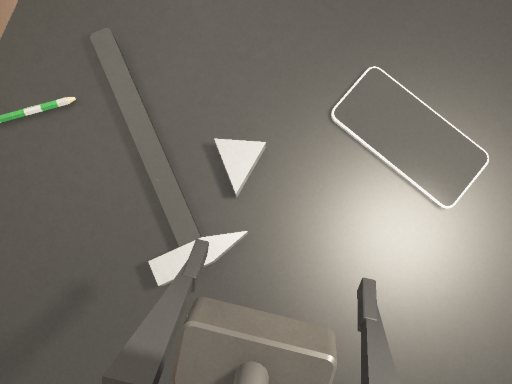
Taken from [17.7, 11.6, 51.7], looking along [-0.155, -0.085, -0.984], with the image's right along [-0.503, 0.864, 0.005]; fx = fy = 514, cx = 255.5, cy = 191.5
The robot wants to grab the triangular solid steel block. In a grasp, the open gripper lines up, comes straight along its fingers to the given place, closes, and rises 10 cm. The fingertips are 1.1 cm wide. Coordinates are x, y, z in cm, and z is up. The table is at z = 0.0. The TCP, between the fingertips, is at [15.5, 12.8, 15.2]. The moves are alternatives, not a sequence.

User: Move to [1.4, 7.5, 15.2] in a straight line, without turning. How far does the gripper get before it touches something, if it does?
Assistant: All the way

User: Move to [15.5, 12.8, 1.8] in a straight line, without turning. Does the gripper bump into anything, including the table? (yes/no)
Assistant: yes

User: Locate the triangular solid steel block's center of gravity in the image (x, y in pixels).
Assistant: [239, 160]
